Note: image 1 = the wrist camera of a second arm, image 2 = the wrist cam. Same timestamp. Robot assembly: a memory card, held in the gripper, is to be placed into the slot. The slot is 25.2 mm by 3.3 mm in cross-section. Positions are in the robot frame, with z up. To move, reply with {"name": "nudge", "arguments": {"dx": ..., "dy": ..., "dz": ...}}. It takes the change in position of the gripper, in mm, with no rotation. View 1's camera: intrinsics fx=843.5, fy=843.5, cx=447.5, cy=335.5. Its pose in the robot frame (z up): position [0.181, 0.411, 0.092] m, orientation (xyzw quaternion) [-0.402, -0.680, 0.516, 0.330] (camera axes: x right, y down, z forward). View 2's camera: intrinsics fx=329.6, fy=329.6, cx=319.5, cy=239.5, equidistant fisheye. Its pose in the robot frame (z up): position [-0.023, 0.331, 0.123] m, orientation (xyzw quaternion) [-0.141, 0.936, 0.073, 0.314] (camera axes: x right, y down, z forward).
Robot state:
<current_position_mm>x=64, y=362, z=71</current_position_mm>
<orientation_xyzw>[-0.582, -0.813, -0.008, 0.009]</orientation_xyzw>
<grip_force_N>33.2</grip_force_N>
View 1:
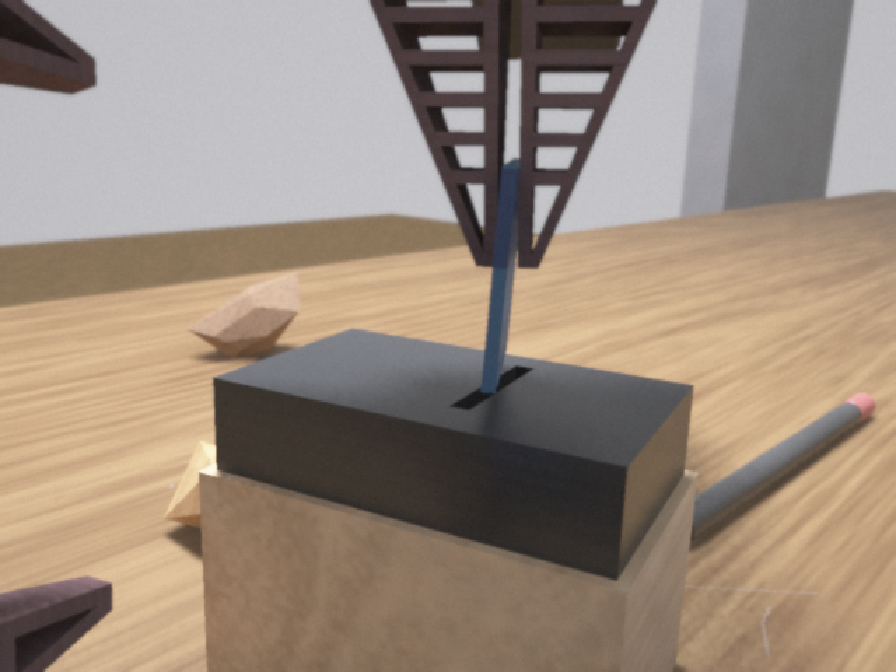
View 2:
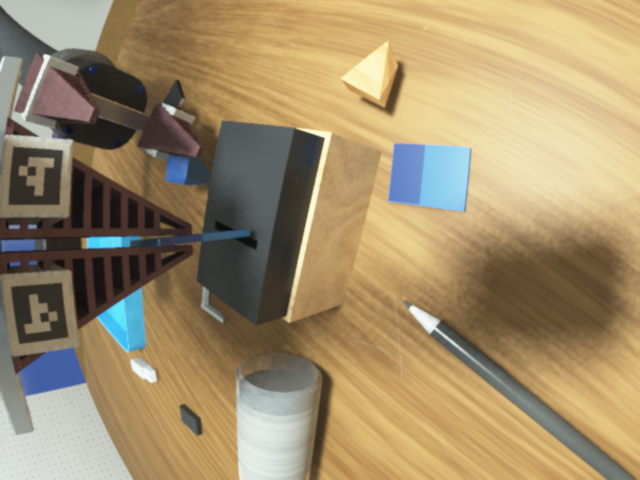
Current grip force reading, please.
33.2 N
